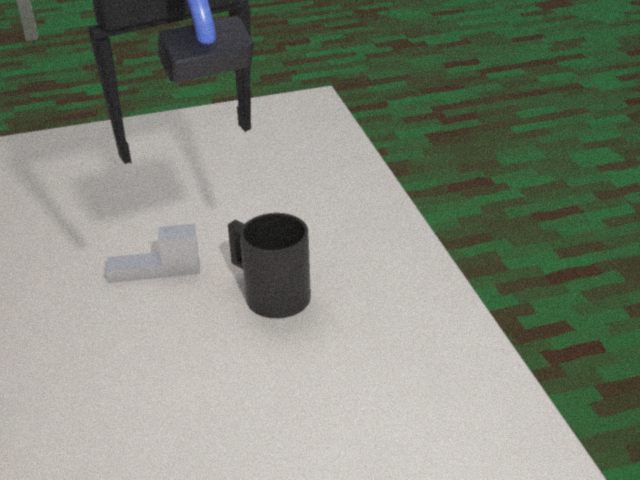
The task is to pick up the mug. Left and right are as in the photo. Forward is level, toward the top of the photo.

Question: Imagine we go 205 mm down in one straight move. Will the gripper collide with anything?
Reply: Yes.
